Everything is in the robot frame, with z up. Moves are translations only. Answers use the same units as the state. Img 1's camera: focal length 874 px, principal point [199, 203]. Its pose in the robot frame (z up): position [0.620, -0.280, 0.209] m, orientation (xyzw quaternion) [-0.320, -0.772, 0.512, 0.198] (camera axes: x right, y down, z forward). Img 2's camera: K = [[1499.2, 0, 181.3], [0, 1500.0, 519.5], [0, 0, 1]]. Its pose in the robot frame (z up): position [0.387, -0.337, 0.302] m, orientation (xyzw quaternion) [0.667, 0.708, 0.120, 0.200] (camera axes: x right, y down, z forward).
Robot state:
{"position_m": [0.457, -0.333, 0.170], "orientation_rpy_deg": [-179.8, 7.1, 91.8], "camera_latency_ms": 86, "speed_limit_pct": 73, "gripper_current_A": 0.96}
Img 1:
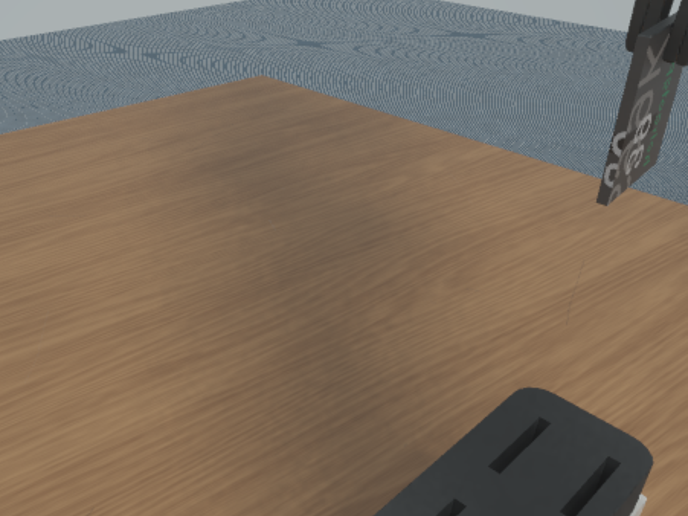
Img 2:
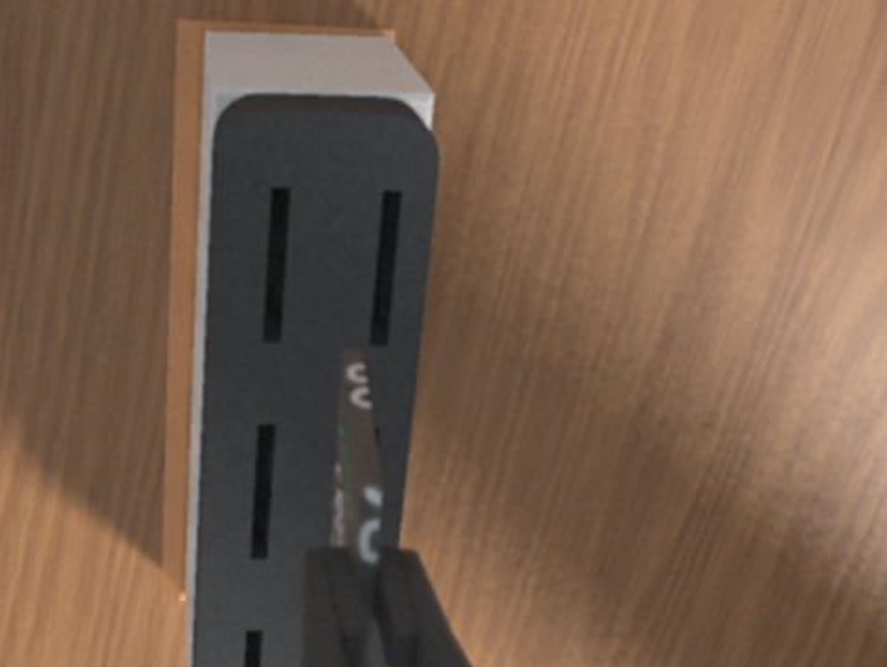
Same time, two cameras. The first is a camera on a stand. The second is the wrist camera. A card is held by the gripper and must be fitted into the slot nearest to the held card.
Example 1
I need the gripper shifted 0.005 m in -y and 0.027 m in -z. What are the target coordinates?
[0.457, -0.338, 0.143]
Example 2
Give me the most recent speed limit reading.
73%
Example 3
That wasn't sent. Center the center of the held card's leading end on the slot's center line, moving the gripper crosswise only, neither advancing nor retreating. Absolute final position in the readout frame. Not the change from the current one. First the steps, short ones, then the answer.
Now at [0.457, -0.333, 0.170]
Move by [0.000, -0.004, 0.000]
x: 0.457 + 0.000 = 0.457
y: -0.333 - 0.004 = -0.337
z: 0.170 + 0.000 = 0.170
Answer: [0.457, -0.337, 0.170]
